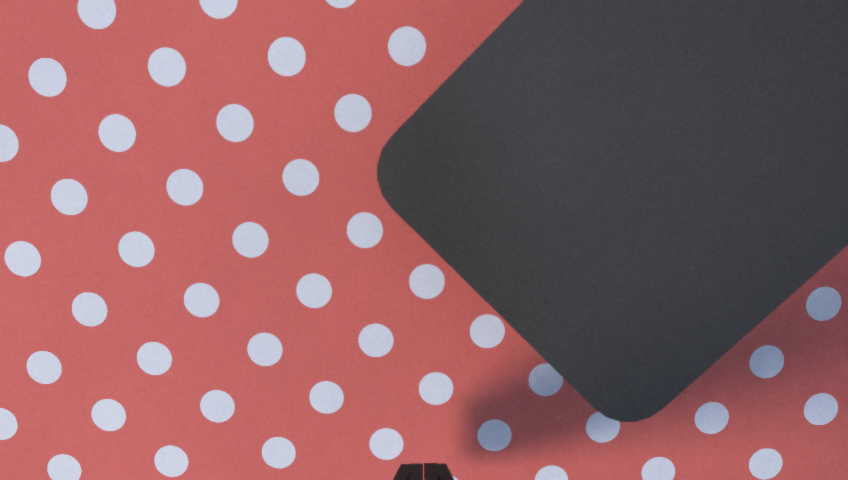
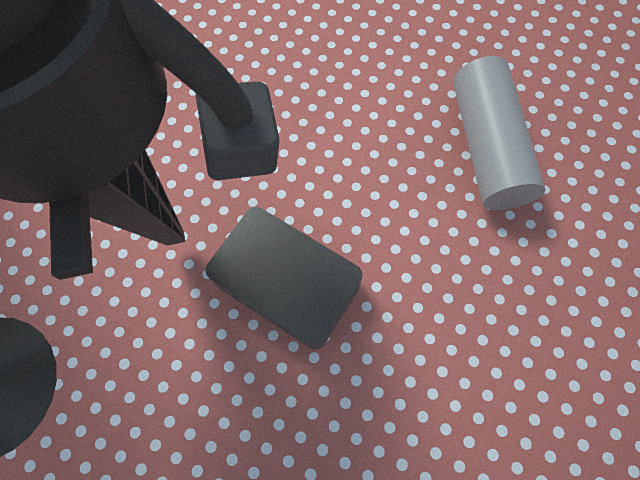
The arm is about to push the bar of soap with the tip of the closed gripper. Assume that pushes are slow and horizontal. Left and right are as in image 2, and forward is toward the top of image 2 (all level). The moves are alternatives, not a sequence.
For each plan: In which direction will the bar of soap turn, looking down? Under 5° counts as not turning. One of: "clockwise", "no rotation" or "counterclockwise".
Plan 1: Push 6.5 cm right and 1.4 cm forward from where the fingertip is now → clockwise
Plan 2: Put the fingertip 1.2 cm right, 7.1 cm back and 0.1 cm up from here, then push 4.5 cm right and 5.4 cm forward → clockwise
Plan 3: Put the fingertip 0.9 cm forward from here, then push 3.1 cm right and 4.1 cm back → counterclockwise
